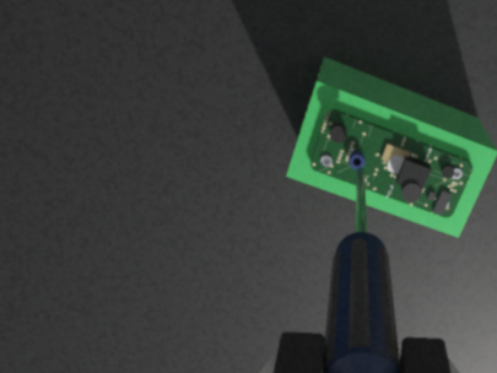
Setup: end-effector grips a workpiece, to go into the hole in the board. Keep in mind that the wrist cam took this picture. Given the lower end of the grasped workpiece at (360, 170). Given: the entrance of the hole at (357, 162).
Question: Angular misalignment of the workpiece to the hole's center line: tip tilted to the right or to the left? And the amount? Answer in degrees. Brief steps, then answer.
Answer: Tip at (360, 170)
50 mm back along its center line: (361, 212)
If it were straight, that would be at (360, 223)
The difference has a component of 0.7 px to the right
At about 3.48 px/mm, that's 0.7 / 3.48 = 0.2 mm
Its rear end leans asin(0.2 / 50) = 0° that way
Answer: 0°
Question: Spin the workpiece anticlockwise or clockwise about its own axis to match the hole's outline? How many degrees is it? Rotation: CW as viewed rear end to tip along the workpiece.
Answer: Unclear from this view: probably between 48° clockwise and 13° clockwise. I'd look again from closer, or from another side.
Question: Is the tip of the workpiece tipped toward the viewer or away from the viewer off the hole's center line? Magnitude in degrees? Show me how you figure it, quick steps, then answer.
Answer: Tip at (360, 170)
50 mm back along its center line: (361, 212)
If it were straight, that would be at (360, 223)
The difference has a component of 10.8 px toward the viewer
At about 3.29 px/mm, that's 10.8 / 3.29 = 3.3 mm
Its rear end leans asin(3.3 / 50) = 4° that way, so its tip points away from the viewer
Answer: Away, 4°
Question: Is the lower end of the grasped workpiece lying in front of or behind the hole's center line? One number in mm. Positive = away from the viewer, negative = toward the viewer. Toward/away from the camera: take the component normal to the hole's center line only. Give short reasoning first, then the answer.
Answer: Tip at (360, 170), hole at (357, 162)
Gap along the axis ≈ 9.1 mm
Pushed straight in, it lands at (360, 163)
Its miss has a component of 0.8 px away from the viewer
Scale that way ≈ 2.72 px/mm
Offset = 0.8 / 2.72 = 0.3 mm
Answer: 0.3
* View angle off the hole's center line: 17°
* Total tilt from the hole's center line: 4°
